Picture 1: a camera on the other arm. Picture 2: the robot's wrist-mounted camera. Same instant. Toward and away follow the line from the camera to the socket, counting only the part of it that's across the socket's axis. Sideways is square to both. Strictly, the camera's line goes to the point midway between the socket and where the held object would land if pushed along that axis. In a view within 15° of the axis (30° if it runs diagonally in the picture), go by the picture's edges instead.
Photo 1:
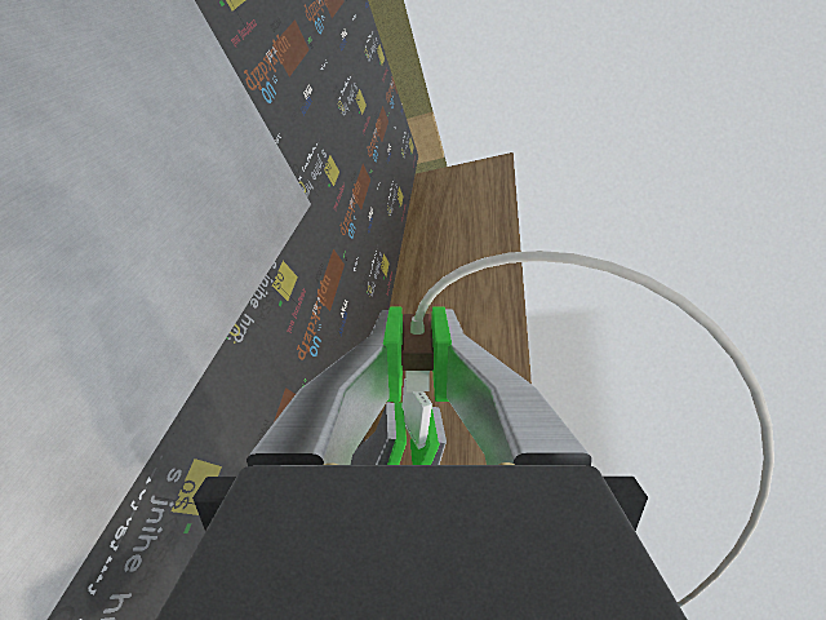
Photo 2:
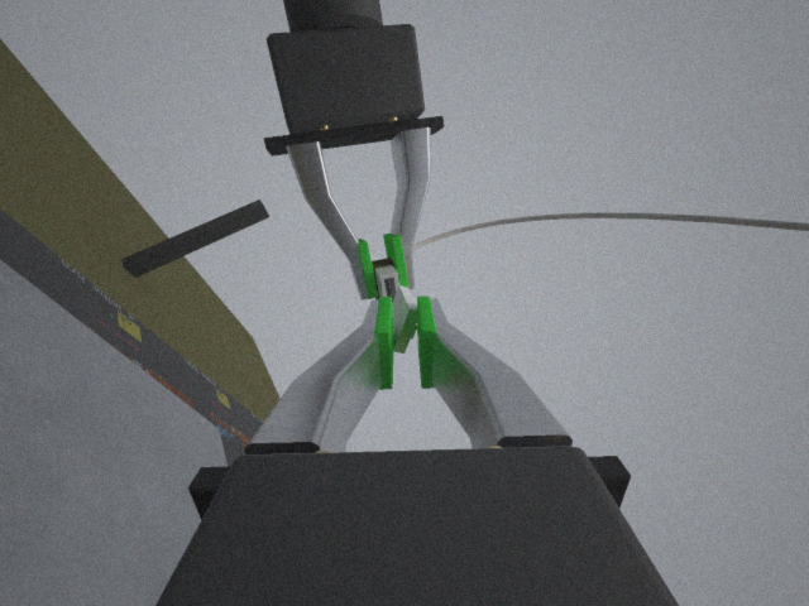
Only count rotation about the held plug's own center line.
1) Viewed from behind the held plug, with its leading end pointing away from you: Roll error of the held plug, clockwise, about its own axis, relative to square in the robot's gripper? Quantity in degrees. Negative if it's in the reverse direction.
21
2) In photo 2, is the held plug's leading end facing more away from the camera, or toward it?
Away
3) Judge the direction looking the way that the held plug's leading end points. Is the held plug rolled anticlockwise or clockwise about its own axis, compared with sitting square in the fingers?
Clockwise
